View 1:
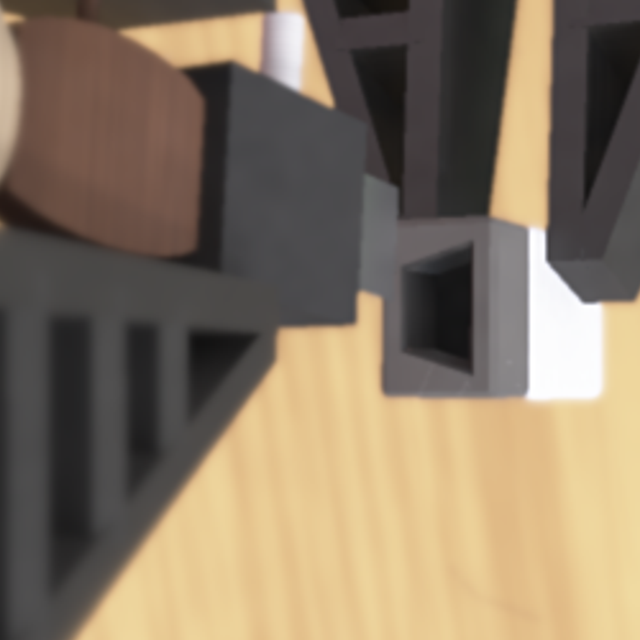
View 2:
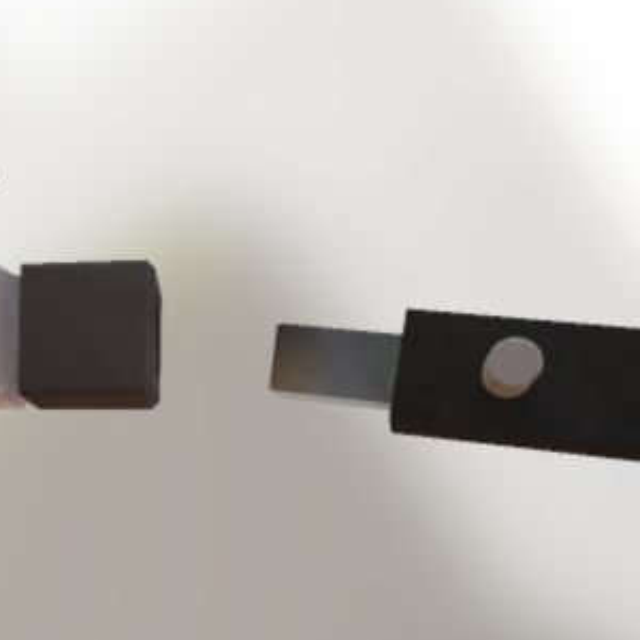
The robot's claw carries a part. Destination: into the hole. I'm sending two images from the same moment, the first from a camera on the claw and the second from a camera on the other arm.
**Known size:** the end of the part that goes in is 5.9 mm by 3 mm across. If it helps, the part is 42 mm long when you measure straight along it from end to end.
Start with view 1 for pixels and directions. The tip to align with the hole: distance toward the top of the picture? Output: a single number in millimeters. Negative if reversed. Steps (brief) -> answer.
Tip at [370, 247], hole at [436, 308]
Gap along the axis ≈ 5.7 mm
Pushed straight in, it lands at [407, 254]
Its miss has a component of 48.9 px toward the top of the picture
Scale that way ≈ 18.59 px/mm
Offset = 48.9 / 18.59 = 2.6 mm
Final answer: -2.6
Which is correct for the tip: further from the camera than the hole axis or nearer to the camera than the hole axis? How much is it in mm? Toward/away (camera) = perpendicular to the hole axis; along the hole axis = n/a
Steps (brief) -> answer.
View 1: tip at [370, 247], hole at [436, 308]
View 2: tip at [277, 362], hole at [157, 338]
Let g be the gap along the axis, d the offset away from view 1's camera, and s the offset downward in view 1
s ≈ -2.6 mm
In view 1 it looks 3.7 mm out along the axis: 0.31 g + 0.95 d + 0.04 s = 3.7
In view 2 it looks 5.6 mm out along the axis: 1.0 g - 0.01 d + 0.04 s = 5.6
Solving: g = 5.7 mm, d = 2.1 mm
Final answer: 2.1 mm further
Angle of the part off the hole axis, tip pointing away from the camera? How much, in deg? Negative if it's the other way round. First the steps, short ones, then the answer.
If it were straight, the part would be seen about 21° from end-on
It's seen about 30° from end-on
Its rear end leans 30 - 21 = 9° further from the camera, so its tip points nearer to the camera
Final answer: -9
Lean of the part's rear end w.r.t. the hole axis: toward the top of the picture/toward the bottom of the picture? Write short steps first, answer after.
Tip at [370, 247]
20 mm back along its center line: [149, 165]
If it were straight, that would be at [201, 215]
The difference has a component of 43.0 px toward the top of the picture
At about 23.94 px/mm, that's 43.0 / 23.94 = 1.8 mm
Its rear end leans asin(1.8 / 20) = 5° that way, so its tip points toward the bottom of the picture
Final answer: Up
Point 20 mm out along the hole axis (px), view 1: [291, 291]
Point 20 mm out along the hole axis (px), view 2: [593, 331]
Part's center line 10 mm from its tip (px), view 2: [505, 385]
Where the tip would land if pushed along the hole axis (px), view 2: [154, 364]
